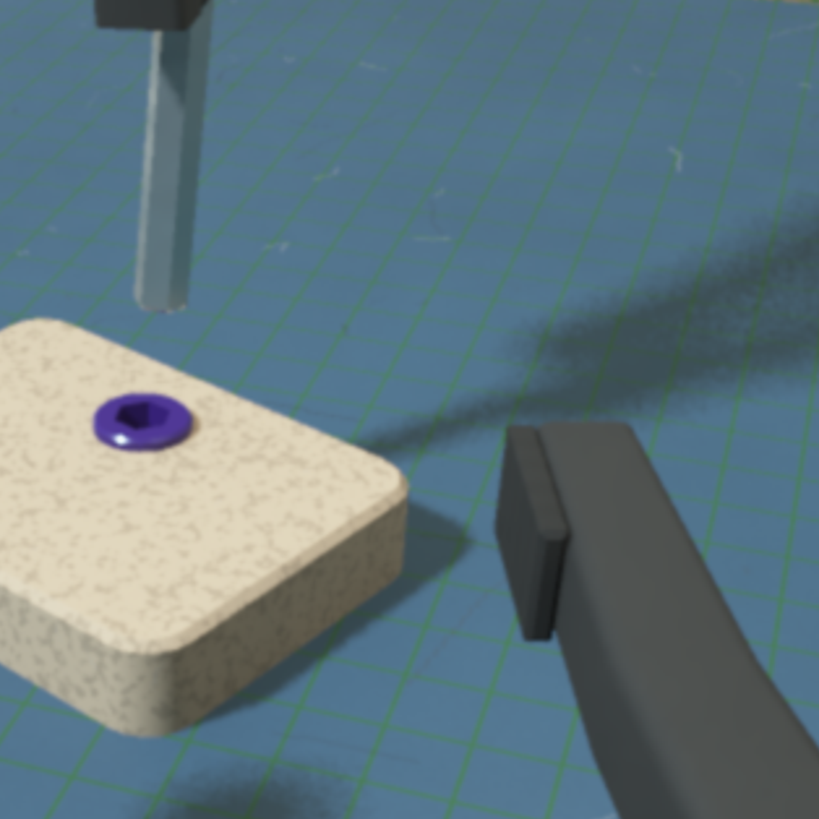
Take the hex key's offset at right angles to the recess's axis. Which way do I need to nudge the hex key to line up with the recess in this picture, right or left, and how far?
Left, 2.2 mm

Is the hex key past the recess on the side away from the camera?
No

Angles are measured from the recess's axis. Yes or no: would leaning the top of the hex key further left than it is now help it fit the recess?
yes

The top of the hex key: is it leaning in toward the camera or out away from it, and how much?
Out away from the camera, 5 degrees

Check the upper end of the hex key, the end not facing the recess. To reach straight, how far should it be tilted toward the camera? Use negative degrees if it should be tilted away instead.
5°
